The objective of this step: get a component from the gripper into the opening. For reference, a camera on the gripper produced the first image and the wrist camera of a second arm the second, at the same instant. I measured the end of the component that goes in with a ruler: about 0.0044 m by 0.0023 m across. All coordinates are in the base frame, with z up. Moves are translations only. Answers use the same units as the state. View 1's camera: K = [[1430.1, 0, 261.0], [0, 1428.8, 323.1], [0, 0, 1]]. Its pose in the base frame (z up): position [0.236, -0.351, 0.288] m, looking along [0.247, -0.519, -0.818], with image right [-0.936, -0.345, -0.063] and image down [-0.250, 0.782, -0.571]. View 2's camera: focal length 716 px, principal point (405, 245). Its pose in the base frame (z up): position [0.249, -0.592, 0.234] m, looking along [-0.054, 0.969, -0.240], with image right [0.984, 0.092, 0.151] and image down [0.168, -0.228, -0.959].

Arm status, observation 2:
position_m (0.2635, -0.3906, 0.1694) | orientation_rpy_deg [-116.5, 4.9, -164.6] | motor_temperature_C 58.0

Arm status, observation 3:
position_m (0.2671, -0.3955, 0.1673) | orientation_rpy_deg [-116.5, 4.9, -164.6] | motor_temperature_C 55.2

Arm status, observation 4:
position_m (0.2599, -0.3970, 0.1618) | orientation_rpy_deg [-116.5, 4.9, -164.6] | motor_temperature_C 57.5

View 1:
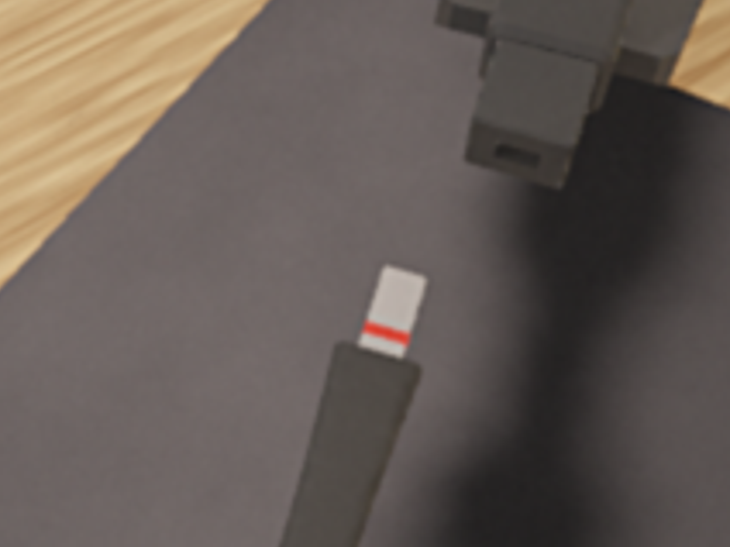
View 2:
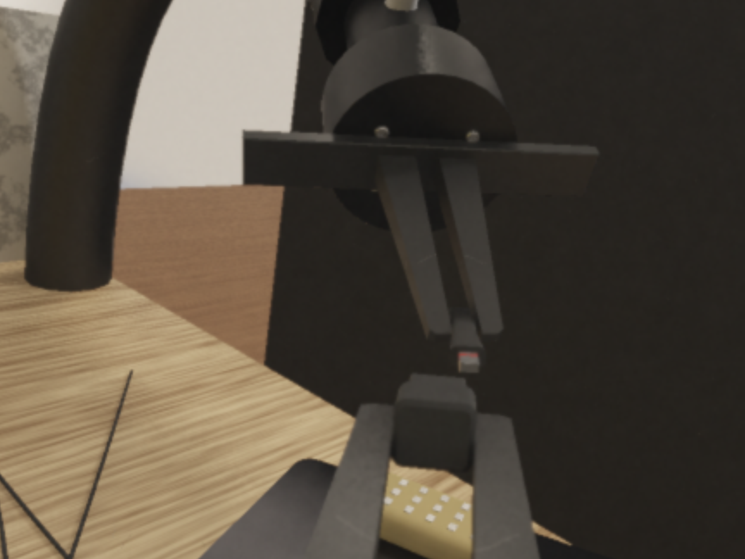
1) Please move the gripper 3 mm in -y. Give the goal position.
(0.2599, -0.4000, 0.1618)
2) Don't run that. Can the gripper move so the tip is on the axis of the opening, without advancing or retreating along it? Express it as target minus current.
(-0.0068, -0.0004, -0.0027)
